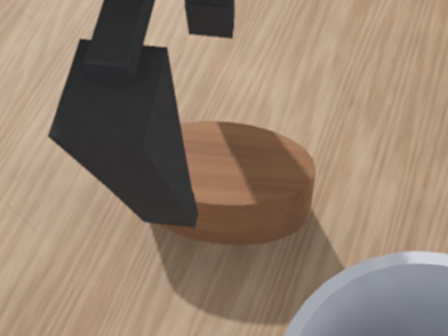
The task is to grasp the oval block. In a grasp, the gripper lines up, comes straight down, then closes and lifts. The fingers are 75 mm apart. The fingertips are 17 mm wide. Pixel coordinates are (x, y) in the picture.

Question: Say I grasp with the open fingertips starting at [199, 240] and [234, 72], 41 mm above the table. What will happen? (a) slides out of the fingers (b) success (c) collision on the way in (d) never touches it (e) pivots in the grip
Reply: d
